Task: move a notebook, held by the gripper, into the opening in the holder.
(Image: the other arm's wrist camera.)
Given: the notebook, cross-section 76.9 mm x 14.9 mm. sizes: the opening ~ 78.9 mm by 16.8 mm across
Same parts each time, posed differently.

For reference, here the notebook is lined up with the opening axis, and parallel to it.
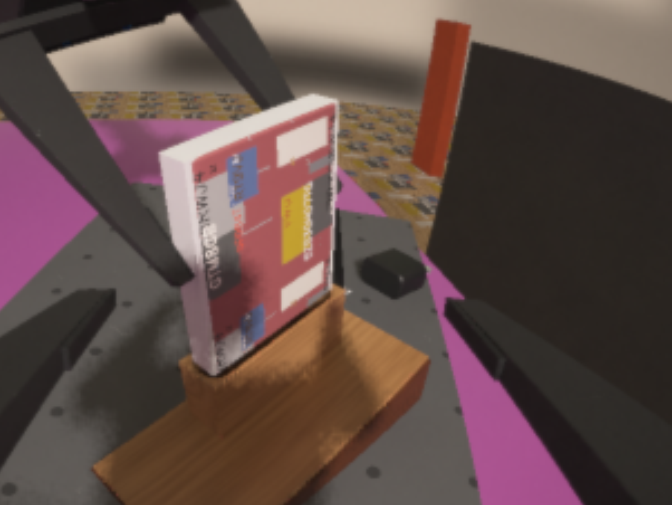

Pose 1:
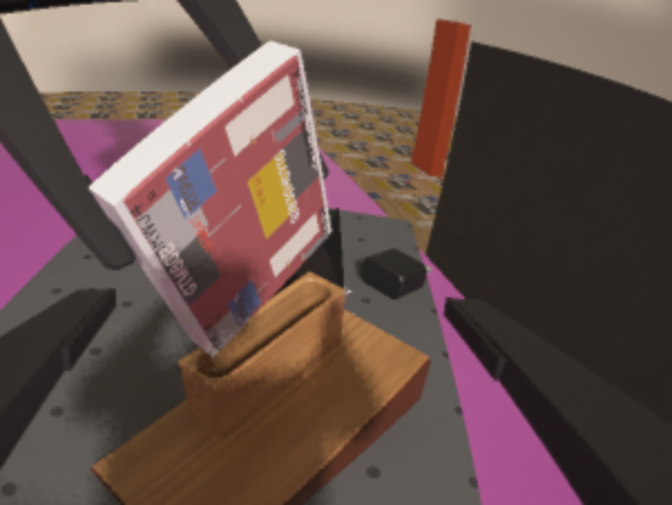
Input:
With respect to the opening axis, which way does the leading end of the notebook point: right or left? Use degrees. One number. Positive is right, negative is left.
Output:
10
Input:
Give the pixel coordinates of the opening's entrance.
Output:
(267, 323)
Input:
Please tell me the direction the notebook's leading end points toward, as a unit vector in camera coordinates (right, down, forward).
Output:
[0.22, 0.54, 0.81]

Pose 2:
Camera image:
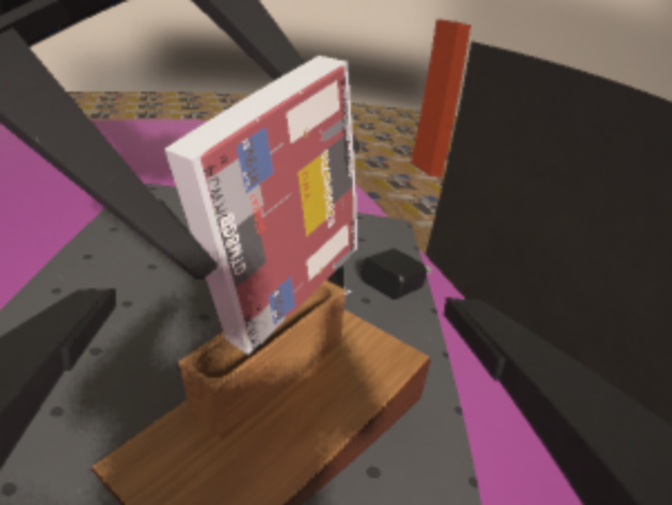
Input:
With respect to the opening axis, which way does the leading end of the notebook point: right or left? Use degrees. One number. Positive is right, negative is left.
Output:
6
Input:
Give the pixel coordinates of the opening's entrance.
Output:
(267, 323)
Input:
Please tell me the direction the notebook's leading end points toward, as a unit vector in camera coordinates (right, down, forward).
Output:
[0.17, 0.69, 0.71]

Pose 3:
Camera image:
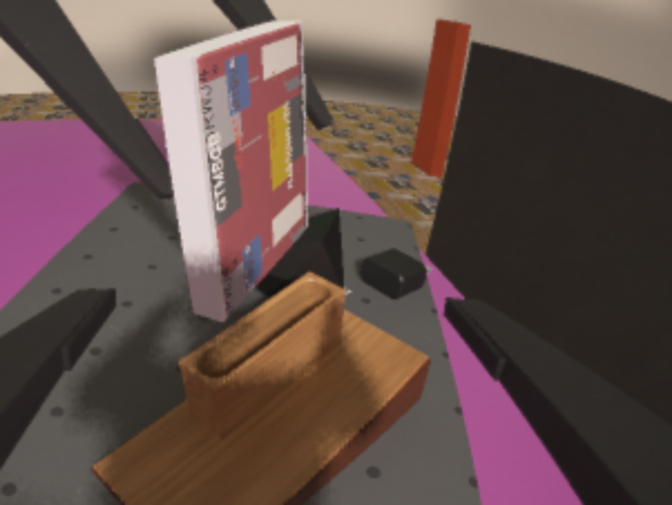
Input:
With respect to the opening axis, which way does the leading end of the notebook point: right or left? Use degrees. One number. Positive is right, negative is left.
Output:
1
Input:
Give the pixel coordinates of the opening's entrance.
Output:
(267, 323)
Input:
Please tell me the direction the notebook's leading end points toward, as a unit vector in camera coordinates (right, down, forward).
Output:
[0.07, 0.82, 0.57]

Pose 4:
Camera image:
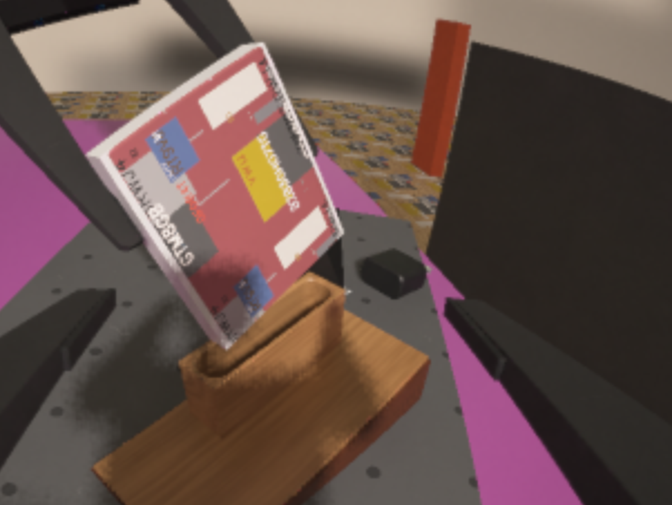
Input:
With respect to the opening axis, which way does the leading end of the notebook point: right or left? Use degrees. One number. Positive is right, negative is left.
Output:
21
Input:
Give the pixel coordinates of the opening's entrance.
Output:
(267, 323)
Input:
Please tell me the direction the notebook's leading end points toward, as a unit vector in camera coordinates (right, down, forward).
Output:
[0.40, 0.71, 0.58]

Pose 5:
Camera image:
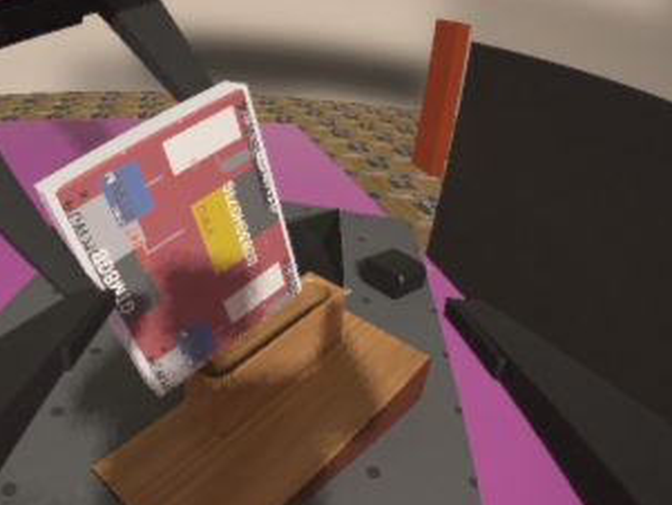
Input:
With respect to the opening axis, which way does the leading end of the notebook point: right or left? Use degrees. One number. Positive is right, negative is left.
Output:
12
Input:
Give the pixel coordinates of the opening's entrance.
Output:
(267, 323)
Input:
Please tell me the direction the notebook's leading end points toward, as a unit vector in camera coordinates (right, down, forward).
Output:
[0.26, 0.75, 0.61]

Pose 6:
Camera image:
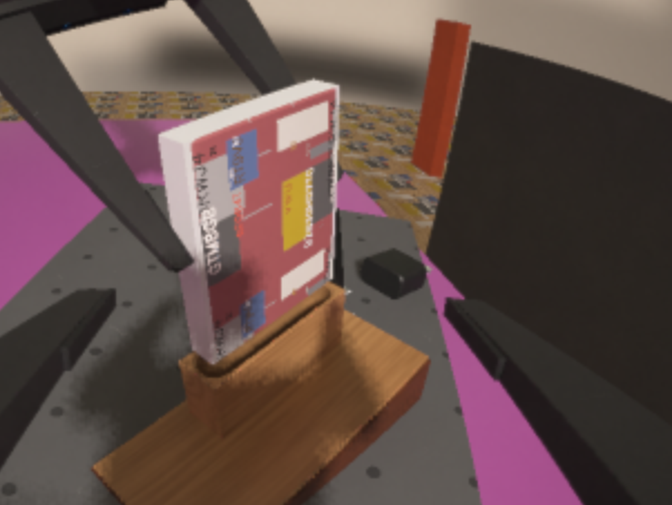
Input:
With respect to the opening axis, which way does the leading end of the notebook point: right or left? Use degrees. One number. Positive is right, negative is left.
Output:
0
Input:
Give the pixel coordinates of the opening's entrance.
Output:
(267, 323)
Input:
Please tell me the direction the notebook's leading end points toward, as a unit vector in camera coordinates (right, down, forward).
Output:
[0.05, 0.79, 0.61]

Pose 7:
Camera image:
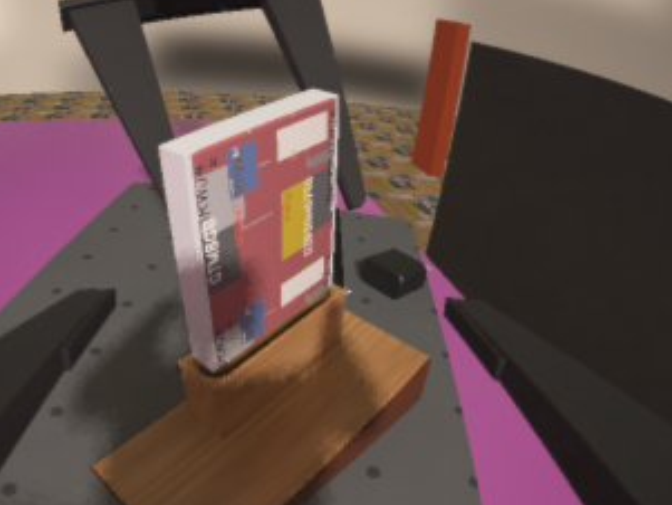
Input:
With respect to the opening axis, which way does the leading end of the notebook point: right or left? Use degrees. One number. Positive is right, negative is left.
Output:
0
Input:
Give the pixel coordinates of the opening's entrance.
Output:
(267, 323)
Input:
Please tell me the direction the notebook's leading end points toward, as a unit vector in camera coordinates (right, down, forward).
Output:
[0.05, 0.79, 0.61]
